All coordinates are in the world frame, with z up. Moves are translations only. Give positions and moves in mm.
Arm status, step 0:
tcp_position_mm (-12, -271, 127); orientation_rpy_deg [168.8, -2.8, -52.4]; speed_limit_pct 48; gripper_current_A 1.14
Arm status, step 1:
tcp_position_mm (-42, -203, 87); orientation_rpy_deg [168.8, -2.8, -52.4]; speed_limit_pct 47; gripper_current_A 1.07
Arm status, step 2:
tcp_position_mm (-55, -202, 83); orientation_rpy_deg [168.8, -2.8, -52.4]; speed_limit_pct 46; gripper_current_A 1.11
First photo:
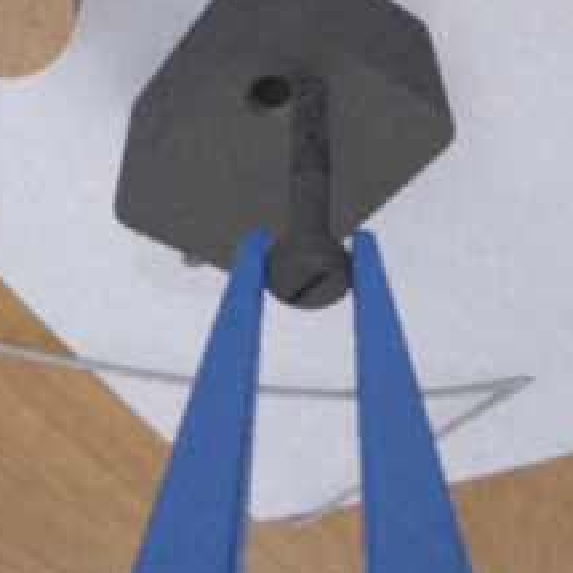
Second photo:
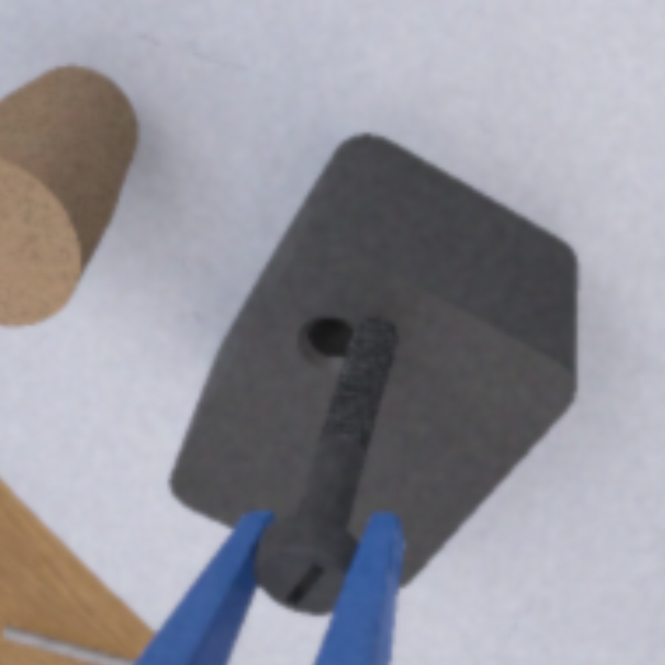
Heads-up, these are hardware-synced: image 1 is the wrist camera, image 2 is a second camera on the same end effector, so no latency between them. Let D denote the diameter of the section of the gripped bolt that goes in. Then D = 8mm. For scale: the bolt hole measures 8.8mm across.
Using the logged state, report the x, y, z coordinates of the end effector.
(-55, -202, 83)

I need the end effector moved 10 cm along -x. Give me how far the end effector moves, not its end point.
(-100, 0, 0)

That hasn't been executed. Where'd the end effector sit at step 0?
(-12, -271, 127)

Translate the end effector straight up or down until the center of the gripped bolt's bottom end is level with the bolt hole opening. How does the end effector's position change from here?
(0, 0, 0)
